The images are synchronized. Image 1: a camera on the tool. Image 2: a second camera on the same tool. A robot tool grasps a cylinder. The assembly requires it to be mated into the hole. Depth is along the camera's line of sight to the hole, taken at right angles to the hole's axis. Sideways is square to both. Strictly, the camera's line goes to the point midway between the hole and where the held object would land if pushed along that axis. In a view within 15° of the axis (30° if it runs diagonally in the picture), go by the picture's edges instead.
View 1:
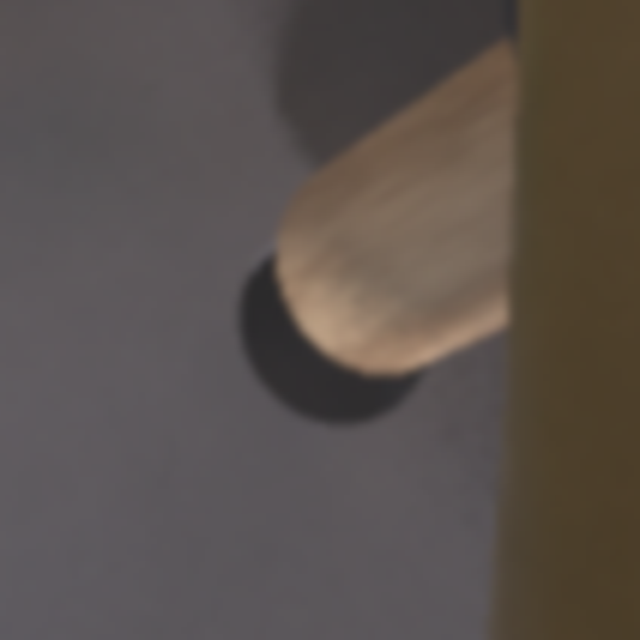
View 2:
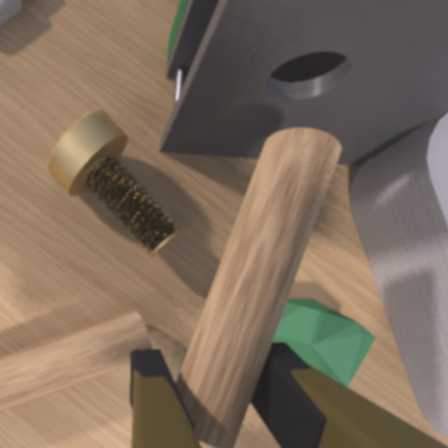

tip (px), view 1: (371, 264)
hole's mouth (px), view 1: (335, 320)
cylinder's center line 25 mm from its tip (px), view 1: (497, 192)
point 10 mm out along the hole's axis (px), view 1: (351, 296)
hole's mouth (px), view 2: (306, 78)
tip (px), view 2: (300, 149)
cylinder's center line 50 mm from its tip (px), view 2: (242, 308)
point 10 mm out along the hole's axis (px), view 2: (303, 110)
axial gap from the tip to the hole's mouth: 22 mm
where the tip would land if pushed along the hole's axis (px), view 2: (305, 78)
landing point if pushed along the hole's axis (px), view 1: (335, 319)

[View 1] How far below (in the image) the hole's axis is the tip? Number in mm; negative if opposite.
0

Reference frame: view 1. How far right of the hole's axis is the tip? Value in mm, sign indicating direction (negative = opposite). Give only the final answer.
0

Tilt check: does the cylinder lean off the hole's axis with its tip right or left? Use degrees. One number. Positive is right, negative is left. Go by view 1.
-16

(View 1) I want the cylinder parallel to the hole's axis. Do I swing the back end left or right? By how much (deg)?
left, 16 degrees

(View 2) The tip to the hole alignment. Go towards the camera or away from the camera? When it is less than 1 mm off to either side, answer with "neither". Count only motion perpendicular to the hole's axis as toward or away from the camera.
neither
